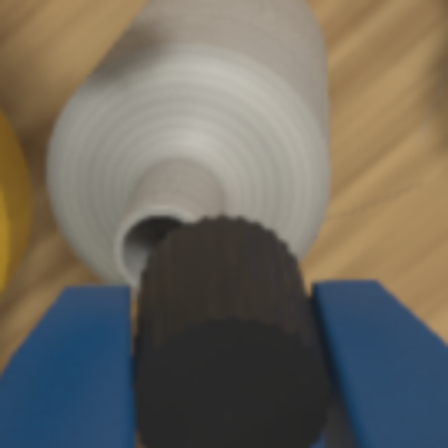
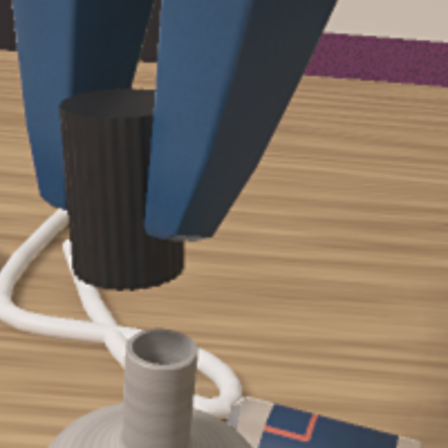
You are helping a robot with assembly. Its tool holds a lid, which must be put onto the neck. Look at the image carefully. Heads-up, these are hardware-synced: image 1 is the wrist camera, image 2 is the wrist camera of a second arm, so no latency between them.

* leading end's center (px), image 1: (221, 290)
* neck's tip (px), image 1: (161, 253)
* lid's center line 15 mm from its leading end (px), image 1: (227, 361)
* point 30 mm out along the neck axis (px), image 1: (114, 387)
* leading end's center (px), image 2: (129, 266)
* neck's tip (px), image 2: (162, 347)
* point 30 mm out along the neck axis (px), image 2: (176, 145)
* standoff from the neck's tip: 10.2 mm
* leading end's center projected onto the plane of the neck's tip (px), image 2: (126, 327)
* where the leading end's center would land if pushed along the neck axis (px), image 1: (229, 251)

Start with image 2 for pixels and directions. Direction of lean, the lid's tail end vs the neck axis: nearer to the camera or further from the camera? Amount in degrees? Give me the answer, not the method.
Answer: 4.5 deg further

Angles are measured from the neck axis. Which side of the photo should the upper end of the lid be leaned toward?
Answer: The right.

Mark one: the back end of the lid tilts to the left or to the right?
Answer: left

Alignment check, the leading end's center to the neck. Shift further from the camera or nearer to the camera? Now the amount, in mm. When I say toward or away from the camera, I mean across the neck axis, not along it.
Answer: 4.6 mm nearer

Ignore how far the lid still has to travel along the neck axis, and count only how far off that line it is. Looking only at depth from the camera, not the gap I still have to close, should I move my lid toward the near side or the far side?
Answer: Toward the near side.

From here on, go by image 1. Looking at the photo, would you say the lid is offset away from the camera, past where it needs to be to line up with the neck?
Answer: No

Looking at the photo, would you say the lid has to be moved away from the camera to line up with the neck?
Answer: Yes
